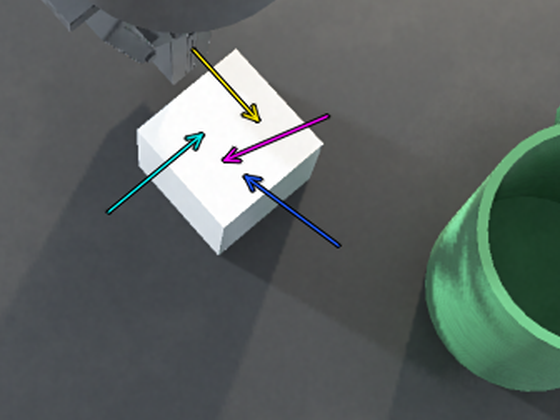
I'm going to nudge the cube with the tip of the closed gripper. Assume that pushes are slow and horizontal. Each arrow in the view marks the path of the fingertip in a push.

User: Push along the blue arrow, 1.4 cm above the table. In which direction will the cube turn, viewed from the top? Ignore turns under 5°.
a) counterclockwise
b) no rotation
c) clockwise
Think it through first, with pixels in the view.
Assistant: The push goes from [338, 245] to [246, 176].
In the view, it goes mostly left.
The center of mass is at [226, 155]. Projected to the push's height, it's at [225, 162].
The push's line passes through the center of mass.
Pushing left, through the center of mass, slides it with almost no turn.
Answer: b
